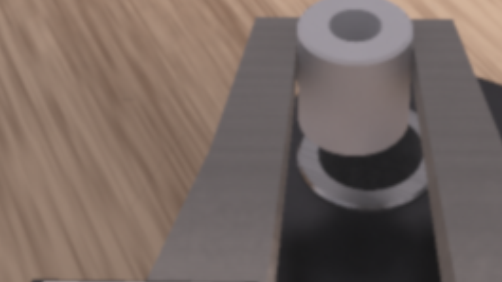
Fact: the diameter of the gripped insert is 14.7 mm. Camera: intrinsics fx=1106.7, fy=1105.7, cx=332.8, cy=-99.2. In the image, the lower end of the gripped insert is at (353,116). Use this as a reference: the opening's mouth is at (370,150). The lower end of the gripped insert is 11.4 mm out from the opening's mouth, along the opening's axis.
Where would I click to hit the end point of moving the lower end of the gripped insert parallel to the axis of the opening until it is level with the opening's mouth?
(356,176)
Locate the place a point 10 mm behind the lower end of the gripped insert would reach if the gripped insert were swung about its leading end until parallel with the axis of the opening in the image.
(350,58)
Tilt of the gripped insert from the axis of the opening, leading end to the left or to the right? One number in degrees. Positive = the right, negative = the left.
-3
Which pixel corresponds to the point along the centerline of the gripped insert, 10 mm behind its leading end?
(354,57)
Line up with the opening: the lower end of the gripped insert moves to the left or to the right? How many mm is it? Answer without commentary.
2.1 mm right
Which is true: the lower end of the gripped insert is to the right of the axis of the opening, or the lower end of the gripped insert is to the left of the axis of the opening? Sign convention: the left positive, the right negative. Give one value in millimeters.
+2.1
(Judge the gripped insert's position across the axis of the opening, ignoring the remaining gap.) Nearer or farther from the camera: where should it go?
farther
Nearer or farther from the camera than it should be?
nearer
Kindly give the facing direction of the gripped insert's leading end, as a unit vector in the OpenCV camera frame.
[-0.01, 0.85, 0.52]
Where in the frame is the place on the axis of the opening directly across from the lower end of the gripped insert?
(368,90)
